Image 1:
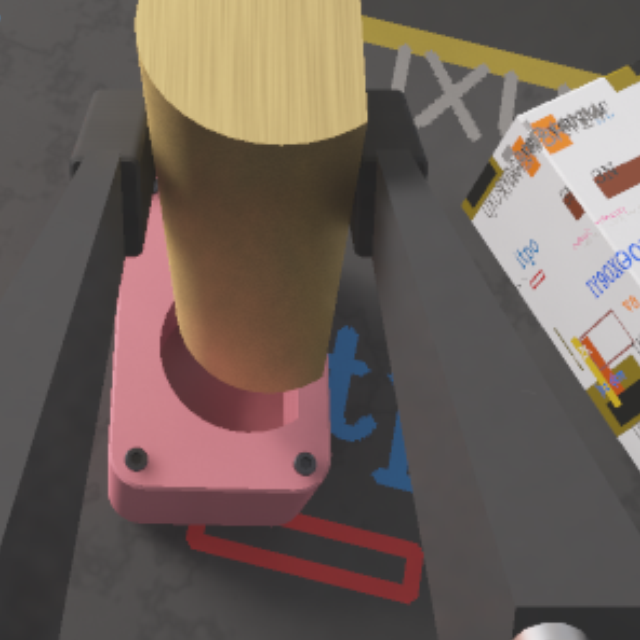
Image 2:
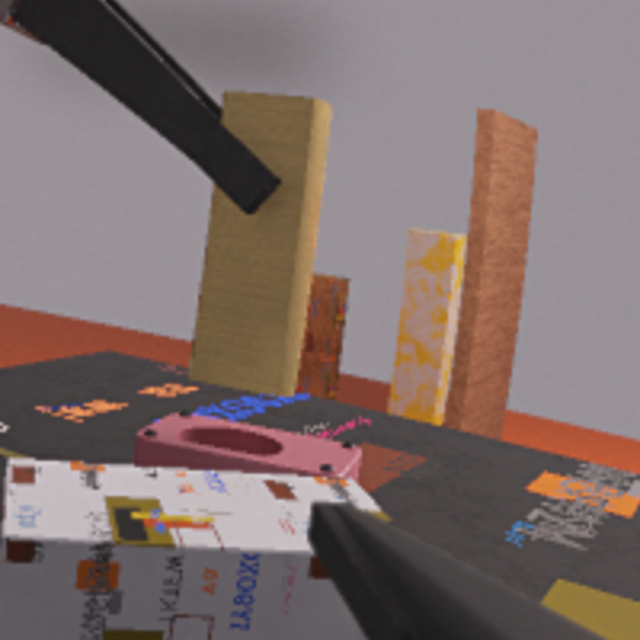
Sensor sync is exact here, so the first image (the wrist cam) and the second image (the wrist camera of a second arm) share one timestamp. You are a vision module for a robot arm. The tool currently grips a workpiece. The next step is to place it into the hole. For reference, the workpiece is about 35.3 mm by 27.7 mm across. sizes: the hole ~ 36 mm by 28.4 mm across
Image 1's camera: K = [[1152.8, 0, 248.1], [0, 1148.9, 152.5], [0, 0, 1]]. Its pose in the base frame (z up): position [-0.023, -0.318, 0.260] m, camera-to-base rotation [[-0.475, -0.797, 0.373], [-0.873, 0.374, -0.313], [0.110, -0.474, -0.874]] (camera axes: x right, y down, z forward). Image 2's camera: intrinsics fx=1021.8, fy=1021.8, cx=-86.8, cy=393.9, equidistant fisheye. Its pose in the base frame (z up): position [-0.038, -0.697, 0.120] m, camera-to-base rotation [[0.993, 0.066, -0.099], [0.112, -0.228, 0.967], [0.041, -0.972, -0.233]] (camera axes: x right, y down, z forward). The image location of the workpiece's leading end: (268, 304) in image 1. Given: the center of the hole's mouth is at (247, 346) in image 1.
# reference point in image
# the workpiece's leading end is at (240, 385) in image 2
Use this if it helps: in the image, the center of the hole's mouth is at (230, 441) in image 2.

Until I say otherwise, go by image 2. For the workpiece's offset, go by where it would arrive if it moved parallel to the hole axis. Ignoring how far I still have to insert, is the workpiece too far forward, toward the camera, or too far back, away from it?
It's too far forward.
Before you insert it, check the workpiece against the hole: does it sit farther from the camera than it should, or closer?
Closer
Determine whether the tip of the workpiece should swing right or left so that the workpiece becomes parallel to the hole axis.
right
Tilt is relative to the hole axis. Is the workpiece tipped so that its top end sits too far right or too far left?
right
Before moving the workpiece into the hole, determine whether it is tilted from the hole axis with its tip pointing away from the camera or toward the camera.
toward
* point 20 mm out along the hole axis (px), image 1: (258, 311)
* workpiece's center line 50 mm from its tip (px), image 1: (273, 182)
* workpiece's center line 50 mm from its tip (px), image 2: (262, 230)
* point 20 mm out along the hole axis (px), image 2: (237, 381)
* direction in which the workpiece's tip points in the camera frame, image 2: [-0.12, 0.98, 0.15]
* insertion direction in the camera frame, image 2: [-0.04, 0.97, 0.23]
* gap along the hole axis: 19 mm
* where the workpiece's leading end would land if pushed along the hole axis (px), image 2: (233, 443)
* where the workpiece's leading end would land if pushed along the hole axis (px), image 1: (256, 337)
